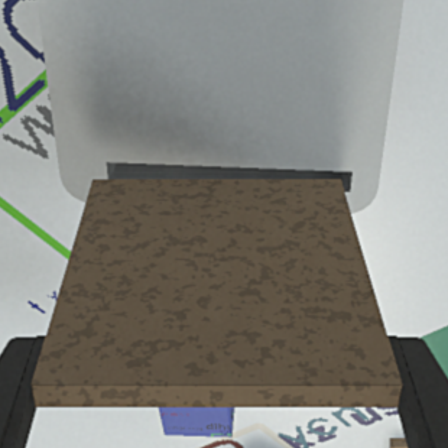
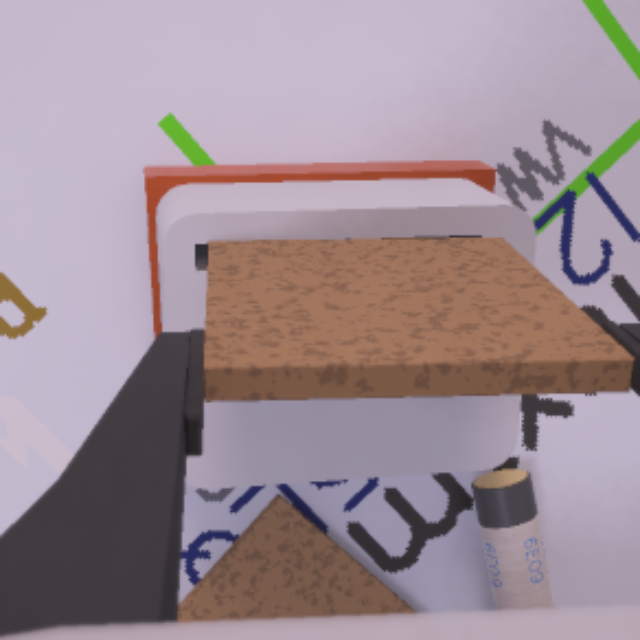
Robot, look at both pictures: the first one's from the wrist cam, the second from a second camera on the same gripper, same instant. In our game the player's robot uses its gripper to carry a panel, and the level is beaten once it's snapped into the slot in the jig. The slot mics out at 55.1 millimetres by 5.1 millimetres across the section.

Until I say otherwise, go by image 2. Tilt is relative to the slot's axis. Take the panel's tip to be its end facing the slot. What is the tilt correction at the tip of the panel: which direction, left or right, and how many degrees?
Left, 5°
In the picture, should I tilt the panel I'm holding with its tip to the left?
Yes
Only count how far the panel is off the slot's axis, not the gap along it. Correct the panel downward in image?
Yes
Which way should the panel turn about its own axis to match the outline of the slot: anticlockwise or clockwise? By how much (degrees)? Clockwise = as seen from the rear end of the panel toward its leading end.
0°
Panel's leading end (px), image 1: (216, 188)
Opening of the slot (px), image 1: (227, 177)
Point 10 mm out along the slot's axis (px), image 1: (224, 197)
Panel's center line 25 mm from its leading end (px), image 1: (216, 245)
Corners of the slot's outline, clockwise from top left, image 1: (106, 162), (352, 171), (350, 192), (108, 182)
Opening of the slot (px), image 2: (341, 252)
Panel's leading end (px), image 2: (356, 251)
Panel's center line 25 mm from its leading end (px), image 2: (374, 287)
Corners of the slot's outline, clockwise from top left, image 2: (194, 243), (481, 234), (479, 260), (195, 271)
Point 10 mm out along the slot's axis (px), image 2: (352, 265)
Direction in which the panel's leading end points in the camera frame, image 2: [-0.08, -0.42, 0.90]
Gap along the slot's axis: 3.8 mm
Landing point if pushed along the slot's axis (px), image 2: (352, 246)
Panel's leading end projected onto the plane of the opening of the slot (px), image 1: (218, 181)
